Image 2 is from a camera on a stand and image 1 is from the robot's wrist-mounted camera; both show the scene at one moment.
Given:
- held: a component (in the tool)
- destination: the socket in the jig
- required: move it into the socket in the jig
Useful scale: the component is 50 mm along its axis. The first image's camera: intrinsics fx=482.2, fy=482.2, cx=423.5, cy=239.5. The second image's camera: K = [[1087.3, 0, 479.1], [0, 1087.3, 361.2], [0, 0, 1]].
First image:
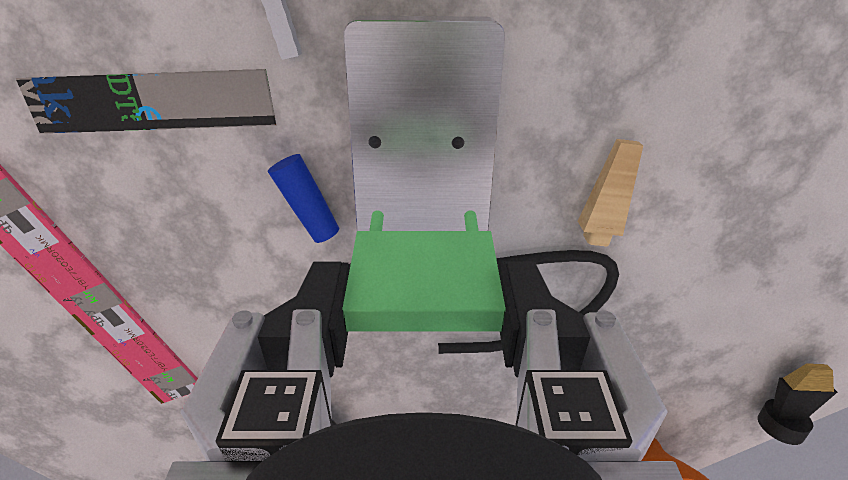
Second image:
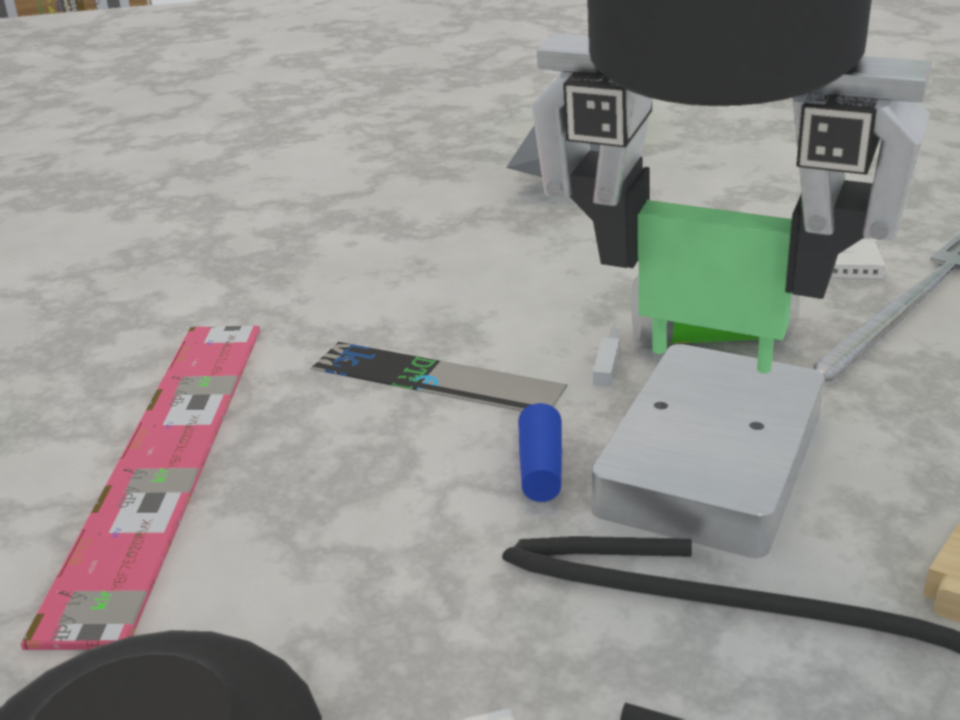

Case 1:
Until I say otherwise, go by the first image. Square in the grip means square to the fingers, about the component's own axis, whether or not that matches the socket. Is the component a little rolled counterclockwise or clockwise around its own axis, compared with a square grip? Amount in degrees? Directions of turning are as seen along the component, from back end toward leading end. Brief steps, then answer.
Across its leading end, its midline runs from [372, 214] to [475, 214]
Square in the fingers, that would run from [372, 214] to [475, 214]
So it's rolled about 0°
=> 0°
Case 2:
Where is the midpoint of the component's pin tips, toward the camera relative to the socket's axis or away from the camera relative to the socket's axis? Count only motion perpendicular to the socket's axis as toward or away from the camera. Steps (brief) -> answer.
The first image: leading end at [423, 214], socket at [416, 142]
The second image: leading end at [710, 360], socket at [708, 415]
Let g be the gap along the axis, d the offset away from the first image's camera, and s the offset to the right in the first image
s ≈ 3.0 mm
In the first image it looks 24.4 mm out along the axis: 0.32 g + 0.95 d - 0.02 s = 24.4
In the second image it looks 16.6 mm out along the axis: 0.84 g - 0.53 d - 0.12 s = 16.6
Solving: g = 30.0 mm, d = 15.6 mm
=> away
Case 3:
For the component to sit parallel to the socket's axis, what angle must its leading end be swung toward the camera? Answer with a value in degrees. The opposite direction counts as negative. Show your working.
Leading end at [423, 214]
50 mm back along its center line: [423, 321]
If it were straight, that would be at [424, 302]
The difference has a component of 19.7 px away from the camera
At about 3.03 px/mm, that's 19.7 / 3.03 = 6.5 mm
Its back end leans asin(6.5 / 50) = 7° that way, so its leading end points toward the camera
=> -7
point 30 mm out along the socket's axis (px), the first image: [415, 171]
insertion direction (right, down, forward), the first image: [0.00, -0.50, 0.87]
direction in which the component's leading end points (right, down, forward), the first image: [0.00, -0.61, 0.79]
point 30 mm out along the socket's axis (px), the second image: [714, 335]
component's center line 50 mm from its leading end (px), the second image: [717, 216]
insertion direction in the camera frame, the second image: [0.04, 0.86, 0.51]
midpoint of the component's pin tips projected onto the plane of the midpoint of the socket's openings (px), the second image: [703, 442]
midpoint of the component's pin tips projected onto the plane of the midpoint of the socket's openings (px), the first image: [423, 180]
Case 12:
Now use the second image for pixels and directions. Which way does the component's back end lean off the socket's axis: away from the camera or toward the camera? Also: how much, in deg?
toward, 7°
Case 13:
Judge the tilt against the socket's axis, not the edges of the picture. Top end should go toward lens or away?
away
